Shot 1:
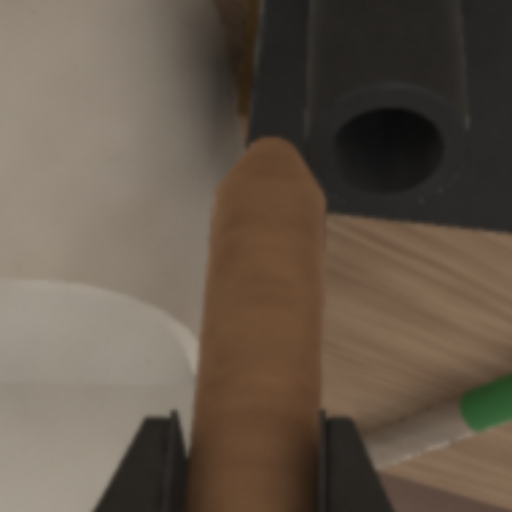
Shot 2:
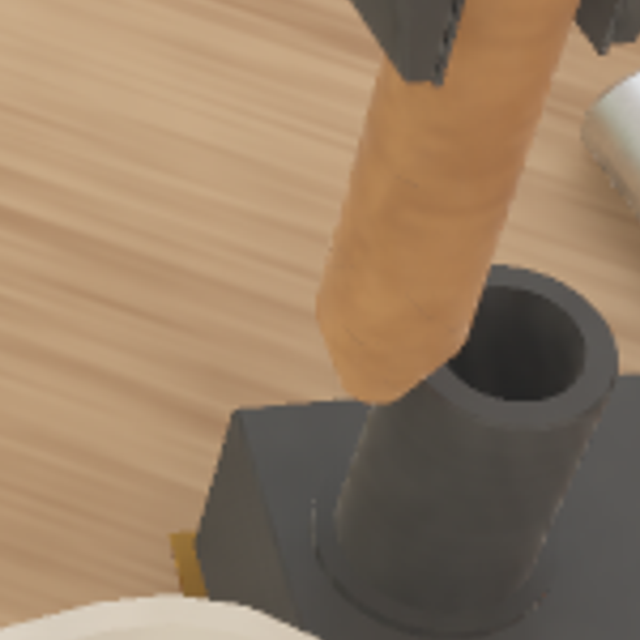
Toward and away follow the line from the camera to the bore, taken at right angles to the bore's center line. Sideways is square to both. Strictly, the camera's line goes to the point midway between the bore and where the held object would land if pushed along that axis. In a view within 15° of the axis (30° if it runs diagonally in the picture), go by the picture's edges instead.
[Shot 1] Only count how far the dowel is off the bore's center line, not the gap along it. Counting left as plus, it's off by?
13 mm
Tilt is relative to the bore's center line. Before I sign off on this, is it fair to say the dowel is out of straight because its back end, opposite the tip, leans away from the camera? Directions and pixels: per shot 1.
No
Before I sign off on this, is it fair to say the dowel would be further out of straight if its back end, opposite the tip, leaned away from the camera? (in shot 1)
No
